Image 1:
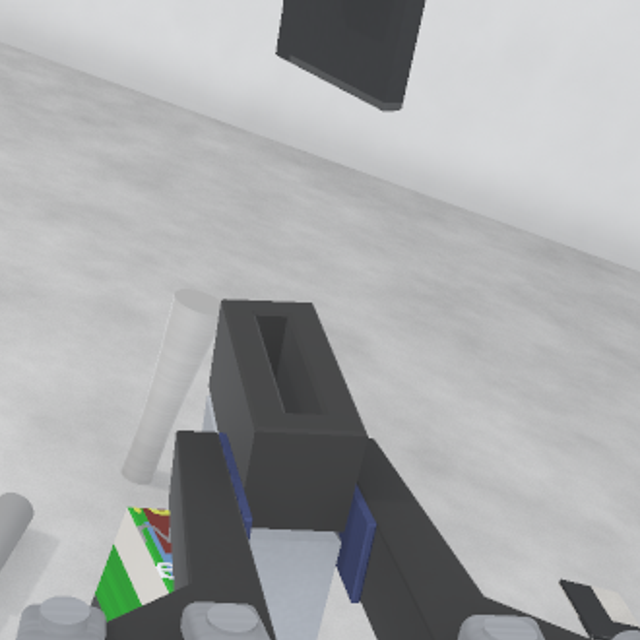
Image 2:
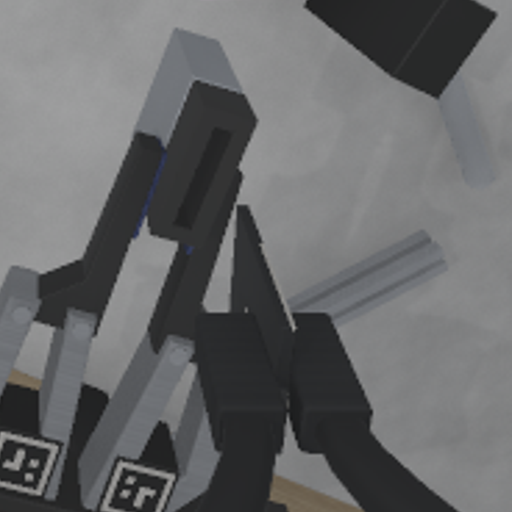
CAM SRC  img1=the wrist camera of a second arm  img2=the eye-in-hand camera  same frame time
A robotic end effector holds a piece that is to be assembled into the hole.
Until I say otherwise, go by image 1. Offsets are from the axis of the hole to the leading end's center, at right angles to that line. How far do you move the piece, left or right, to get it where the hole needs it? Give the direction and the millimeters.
1 mm right
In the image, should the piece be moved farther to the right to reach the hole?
Yes
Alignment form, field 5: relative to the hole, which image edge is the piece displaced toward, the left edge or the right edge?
Left edge
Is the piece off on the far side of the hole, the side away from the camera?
Yes
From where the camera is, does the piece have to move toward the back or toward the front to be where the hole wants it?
front
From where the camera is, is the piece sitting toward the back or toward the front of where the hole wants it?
back
